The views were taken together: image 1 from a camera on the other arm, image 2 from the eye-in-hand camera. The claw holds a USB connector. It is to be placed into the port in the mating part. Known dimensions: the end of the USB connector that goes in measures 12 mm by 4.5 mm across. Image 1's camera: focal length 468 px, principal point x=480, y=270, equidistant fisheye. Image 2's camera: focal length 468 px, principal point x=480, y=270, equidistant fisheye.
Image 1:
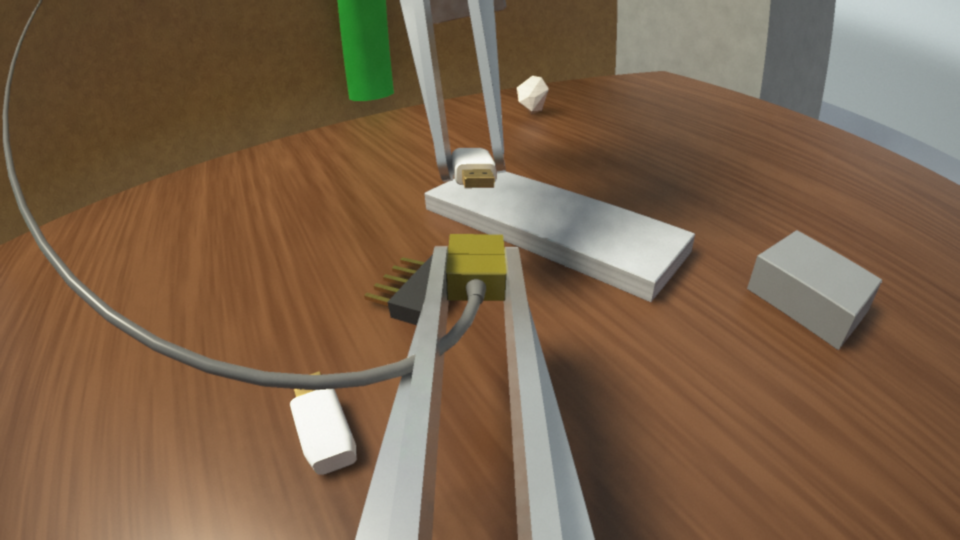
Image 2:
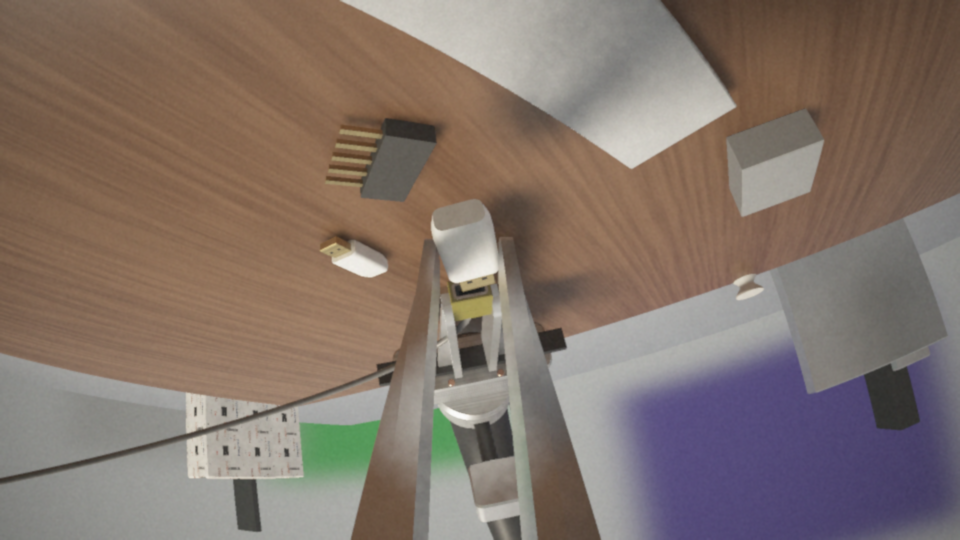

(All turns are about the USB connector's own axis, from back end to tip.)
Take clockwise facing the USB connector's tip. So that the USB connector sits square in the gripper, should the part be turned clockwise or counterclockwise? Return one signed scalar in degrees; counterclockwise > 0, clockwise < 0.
11
